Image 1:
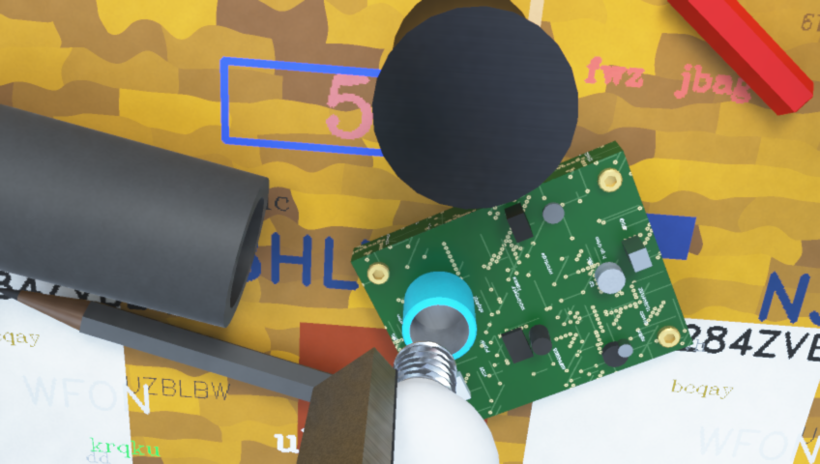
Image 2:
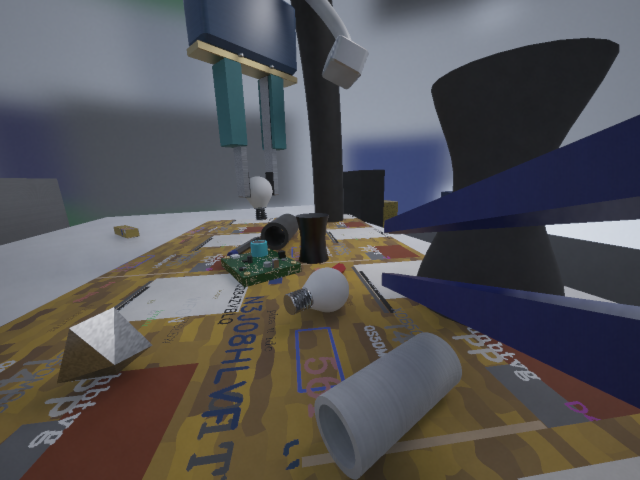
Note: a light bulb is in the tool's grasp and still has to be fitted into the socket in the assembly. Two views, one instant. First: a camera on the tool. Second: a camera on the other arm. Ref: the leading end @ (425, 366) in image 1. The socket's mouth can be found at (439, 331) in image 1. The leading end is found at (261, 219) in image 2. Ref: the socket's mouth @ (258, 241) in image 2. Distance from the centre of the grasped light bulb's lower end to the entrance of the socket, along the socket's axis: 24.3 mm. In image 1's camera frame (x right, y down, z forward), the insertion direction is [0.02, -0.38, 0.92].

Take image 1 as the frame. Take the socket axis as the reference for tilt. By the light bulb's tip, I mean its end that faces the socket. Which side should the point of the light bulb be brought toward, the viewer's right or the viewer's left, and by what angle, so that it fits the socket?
The viewer's left, 4°
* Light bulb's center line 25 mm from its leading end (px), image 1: (415, 444)
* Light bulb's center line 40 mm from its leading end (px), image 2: (257, 183)
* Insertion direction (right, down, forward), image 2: [0.03, 0.97, 0.24]
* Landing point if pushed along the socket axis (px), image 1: (426, 312)
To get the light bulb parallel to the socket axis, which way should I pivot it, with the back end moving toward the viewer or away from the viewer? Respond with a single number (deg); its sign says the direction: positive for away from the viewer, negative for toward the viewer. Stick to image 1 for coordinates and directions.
-2
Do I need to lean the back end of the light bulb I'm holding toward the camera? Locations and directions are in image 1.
Yes.
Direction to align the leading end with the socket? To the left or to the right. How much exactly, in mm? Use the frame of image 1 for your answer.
Right, 3.2 mm
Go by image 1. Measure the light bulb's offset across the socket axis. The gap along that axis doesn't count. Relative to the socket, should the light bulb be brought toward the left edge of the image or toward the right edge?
It should be brought toward the right edge.
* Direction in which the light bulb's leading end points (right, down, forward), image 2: [0.08, 0.98, 0.18]
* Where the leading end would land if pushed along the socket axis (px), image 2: (263, 240)
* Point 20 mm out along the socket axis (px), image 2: (257, 224)
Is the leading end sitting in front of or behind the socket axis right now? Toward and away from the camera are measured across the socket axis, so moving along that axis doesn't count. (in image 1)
In front
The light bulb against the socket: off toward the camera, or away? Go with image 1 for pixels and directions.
toward the camera
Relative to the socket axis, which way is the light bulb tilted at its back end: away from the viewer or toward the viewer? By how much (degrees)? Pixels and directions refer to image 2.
Away, 4 degrees
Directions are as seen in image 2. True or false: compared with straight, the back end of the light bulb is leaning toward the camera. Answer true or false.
false
